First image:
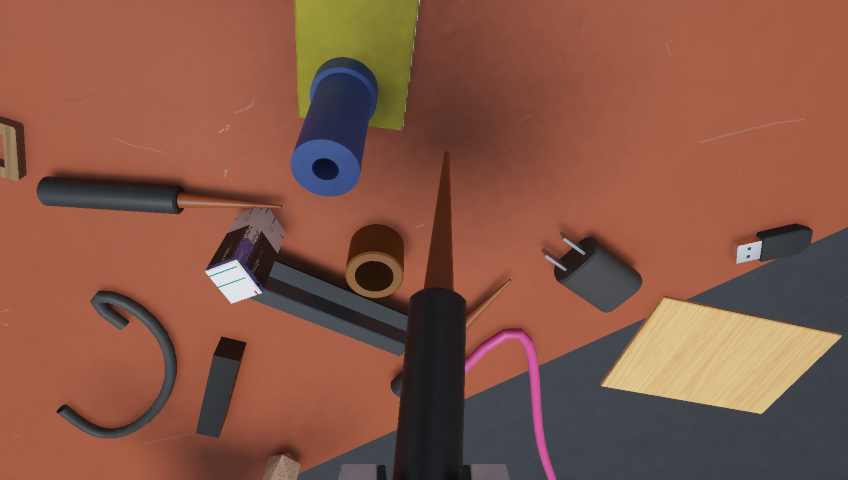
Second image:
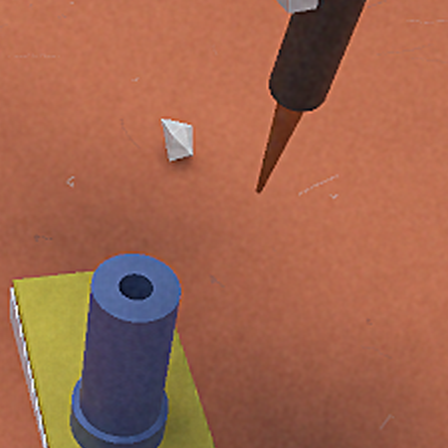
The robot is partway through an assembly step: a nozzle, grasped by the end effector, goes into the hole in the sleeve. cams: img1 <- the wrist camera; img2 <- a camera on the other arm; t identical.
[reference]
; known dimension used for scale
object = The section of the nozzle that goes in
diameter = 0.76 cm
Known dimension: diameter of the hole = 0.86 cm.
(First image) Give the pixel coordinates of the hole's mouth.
[325, 169]

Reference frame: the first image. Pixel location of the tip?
[446, 152]

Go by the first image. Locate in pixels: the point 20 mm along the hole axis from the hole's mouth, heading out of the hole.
[315, 209]

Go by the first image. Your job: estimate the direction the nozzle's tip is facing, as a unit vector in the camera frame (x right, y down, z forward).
[0.07, -0.84, 0.53]

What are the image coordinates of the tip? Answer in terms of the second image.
[258, 191]

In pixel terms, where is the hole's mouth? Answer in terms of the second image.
[136, 287]

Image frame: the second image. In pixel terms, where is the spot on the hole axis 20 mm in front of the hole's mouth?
[143, 231]

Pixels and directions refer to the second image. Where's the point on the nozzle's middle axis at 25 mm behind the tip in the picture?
[278, 139]

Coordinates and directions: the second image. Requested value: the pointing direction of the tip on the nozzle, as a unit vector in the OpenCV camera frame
[-0.06, 0.57, 0.82]

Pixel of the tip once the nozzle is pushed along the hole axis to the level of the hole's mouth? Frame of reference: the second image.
[252, 218]

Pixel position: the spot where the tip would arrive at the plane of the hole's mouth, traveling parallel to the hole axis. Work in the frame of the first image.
[445, 133]

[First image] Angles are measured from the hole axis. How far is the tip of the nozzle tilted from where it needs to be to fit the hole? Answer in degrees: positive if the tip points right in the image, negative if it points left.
+2°

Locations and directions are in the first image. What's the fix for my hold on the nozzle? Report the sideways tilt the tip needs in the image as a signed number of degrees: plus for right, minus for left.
-2°

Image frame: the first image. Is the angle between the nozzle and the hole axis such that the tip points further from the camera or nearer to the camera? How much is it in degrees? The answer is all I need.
Nearer, 15 degrees

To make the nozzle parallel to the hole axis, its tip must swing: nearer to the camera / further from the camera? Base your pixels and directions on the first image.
Further

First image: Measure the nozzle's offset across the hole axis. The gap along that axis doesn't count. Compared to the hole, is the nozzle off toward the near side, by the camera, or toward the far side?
Toward the near side, 19 mm.

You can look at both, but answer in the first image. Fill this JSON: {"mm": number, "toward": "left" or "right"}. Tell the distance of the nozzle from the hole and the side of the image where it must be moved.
{"mm": 36, "toward": "left"}

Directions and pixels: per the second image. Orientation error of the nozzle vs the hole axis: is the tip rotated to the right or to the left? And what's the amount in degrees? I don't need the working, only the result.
Left, 4 degrees

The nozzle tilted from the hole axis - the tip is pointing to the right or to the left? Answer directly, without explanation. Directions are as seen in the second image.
Left

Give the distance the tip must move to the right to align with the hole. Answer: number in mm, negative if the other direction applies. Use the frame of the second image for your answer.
-26

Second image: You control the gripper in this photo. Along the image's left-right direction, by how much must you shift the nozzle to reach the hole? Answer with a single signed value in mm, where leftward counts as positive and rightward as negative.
+26 mm
